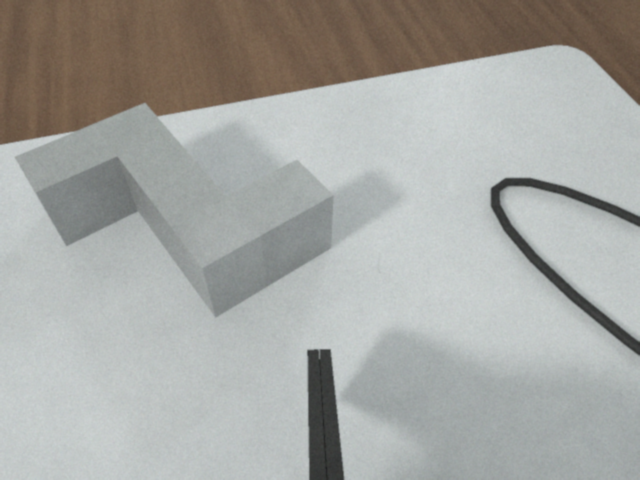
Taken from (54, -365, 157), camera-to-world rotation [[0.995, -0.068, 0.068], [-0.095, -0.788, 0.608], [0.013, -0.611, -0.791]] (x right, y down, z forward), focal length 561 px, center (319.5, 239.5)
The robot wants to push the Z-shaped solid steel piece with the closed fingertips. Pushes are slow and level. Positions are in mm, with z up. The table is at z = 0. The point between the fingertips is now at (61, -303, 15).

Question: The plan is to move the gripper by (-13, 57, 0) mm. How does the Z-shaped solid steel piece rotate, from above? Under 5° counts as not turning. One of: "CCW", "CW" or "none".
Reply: CCW

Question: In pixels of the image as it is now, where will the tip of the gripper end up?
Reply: (262, 219)

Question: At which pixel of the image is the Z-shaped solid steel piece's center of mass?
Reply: (178, 204)

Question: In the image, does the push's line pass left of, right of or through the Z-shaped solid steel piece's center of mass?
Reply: Right of it

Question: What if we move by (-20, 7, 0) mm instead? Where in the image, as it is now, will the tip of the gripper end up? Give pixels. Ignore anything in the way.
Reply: (243, 362)
